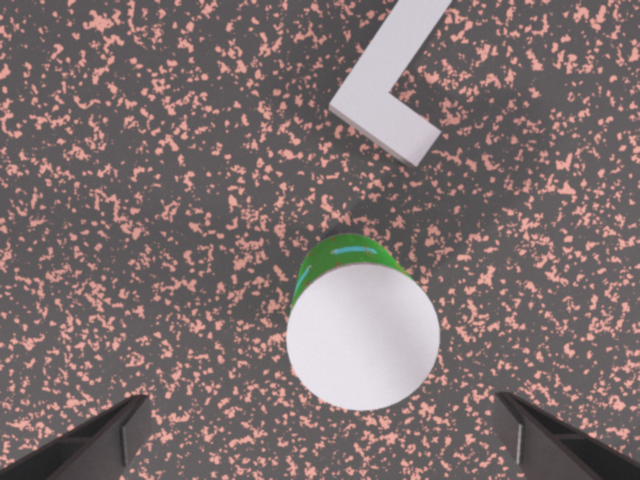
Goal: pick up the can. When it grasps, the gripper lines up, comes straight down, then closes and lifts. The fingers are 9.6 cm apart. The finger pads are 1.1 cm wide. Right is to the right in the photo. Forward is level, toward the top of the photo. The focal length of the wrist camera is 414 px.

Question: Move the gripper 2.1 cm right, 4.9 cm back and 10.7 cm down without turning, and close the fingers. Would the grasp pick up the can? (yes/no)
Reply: no

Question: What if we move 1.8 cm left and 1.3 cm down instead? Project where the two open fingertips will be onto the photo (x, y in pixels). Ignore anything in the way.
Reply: (112, 388) and (418, 386)
